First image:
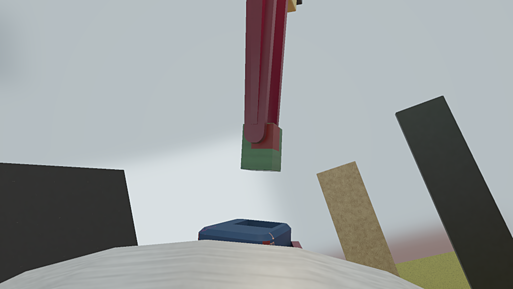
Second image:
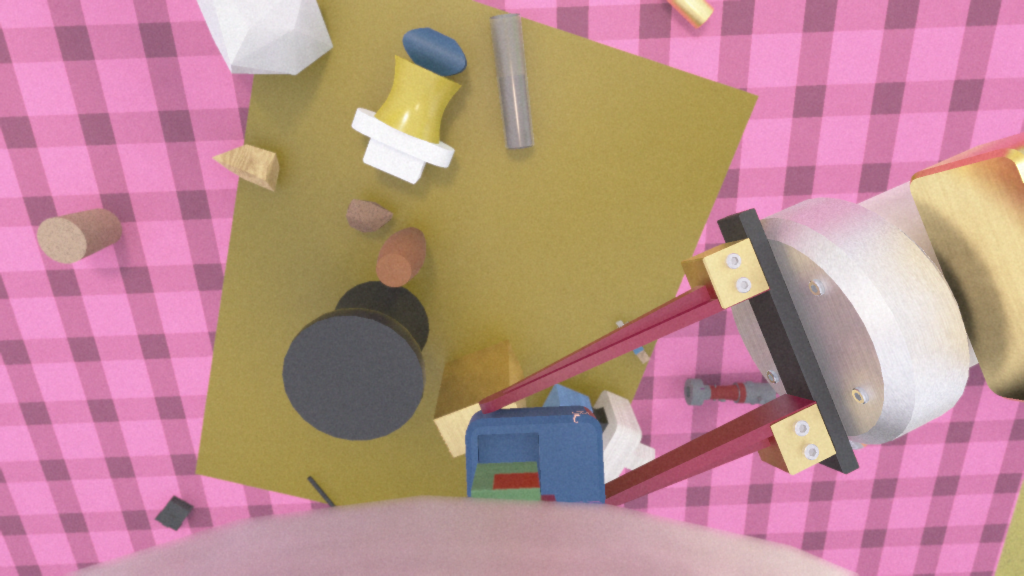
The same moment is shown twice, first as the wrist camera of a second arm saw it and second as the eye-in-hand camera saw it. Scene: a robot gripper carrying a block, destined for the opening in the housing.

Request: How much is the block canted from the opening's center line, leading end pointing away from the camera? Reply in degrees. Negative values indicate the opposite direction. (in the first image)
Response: 0
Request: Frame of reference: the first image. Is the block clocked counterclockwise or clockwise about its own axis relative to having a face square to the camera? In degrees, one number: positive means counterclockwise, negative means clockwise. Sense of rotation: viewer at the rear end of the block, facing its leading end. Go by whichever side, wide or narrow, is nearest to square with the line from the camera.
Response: -19
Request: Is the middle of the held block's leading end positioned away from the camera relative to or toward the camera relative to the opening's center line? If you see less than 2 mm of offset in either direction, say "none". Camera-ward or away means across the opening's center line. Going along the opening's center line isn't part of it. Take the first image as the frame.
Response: none
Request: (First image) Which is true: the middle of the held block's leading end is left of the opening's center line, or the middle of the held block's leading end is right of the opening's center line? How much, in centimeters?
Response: 0.0 cm
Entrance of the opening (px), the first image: (258, 223)
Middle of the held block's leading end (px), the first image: (261, 170)
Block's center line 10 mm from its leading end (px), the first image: (262, 148)
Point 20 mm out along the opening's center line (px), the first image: (260, 178)
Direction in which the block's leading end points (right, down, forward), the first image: [-0.05, 0.99, -0.13]
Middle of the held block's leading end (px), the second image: (508, 492)
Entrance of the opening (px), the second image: (509, 464)
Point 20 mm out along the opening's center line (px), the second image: (508, 487)
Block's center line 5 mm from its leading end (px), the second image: (507, 499)
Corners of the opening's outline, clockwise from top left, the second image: (477, 434), (538, 432), (541, 494), (479, 496)
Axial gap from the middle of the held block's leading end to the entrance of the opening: 2.4 cm
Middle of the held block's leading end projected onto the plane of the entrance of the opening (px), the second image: (509, 464)
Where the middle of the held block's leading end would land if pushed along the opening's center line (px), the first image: (258, 223)
